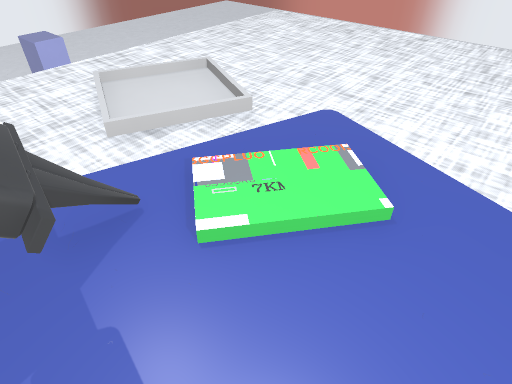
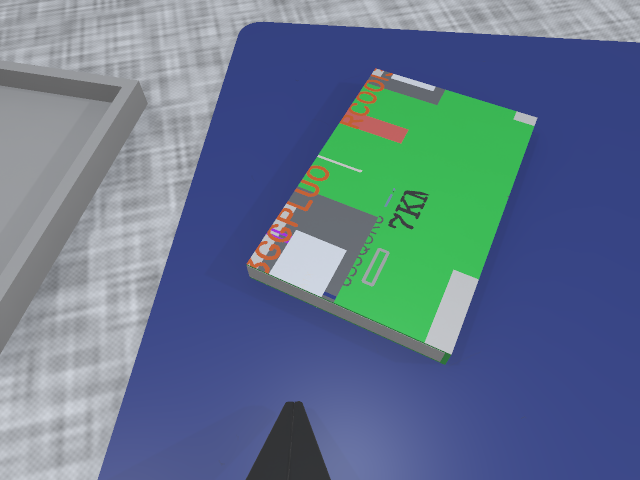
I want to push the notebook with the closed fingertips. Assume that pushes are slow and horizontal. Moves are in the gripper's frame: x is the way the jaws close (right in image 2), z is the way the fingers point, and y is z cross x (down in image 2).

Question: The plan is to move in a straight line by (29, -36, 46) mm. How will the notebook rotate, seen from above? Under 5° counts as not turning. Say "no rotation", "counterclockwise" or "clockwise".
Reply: no rotation

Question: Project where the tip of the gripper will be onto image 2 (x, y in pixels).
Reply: (369, 256)

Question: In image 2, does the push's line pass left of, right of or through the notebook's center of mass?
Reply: Through it

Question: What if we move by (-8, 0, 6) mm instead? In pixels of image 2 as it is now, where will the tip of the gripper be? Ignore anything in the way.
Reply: (271, 395)

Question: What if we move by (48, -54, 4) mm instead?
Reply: (444, 248)

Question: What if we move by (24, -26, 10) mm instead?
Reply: (365, 320)

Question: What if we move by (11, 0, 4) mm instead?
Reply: (327, 398)

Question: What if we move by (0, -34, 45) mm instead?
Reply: (296, 263)

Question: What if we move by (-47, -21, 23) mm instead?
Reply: (167, 319)
